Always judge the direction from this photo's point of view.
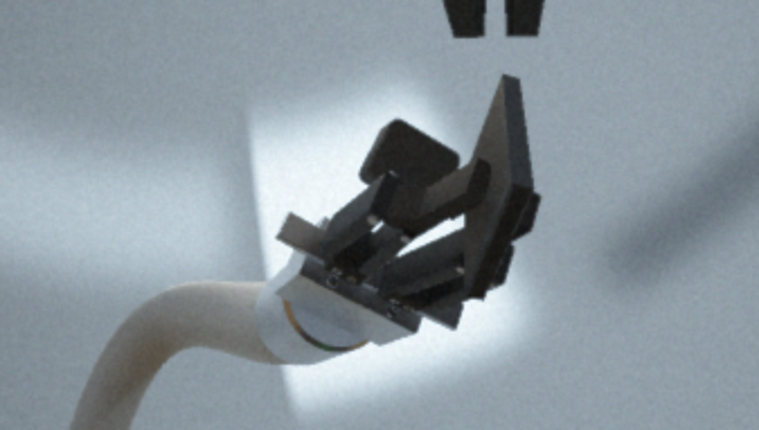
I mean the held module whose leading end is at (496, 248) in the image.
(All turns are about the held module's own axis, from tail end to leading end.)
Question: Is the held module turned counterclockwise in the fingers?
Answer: yes
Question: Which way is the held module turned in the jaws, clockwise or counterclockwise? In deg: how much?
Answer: counterclockwise, 19°
